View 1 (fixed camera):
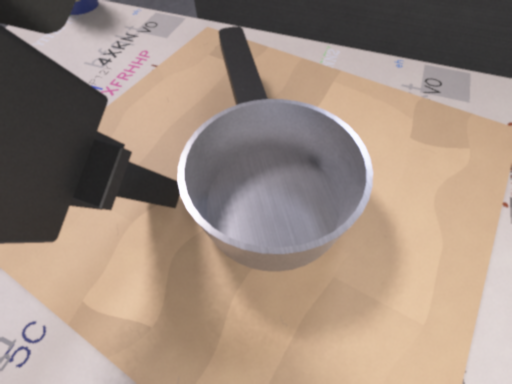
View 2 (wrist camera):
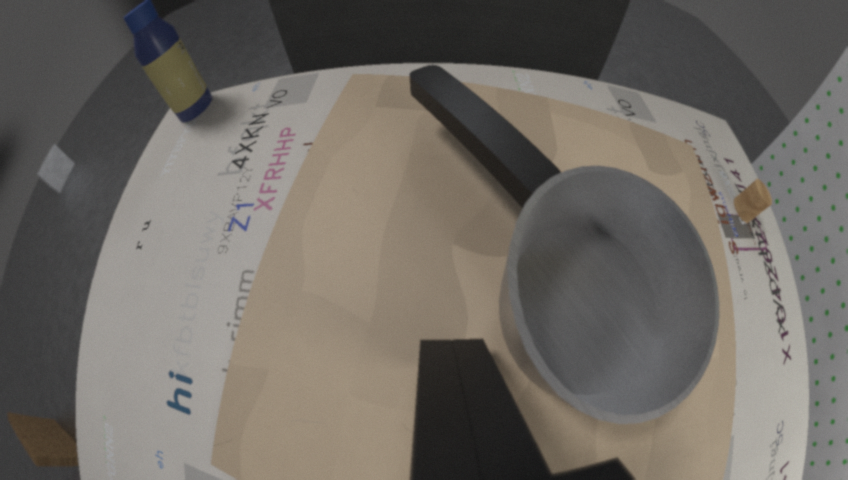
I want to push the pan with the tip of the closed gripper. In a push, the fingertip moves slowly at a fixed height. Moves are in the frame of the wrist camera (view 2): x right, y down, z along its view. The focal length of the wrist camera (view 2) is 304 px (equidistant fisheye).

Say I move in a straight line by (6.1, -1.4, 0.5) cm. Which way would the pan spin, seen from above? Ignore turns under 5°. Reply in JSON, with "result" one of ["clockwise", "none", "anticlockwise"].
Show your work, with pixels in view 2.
The push goes from (451, 357) to (571, 318).
In view 2, it goes mostly right.
The center of mass is at (593, 284). Projected to the push's height, it's at (584, 289).
The push's line passes below the center of mass.
Pushing right, below the center of mass, turns it counterclockwise.
Answer: {"result": "anticlockwise"}

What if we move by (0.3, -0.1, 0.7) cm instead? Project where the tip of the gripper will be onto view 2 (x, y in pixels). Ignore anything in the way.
(456, 350)

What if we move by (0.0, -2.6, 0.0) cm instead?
(452, 301)
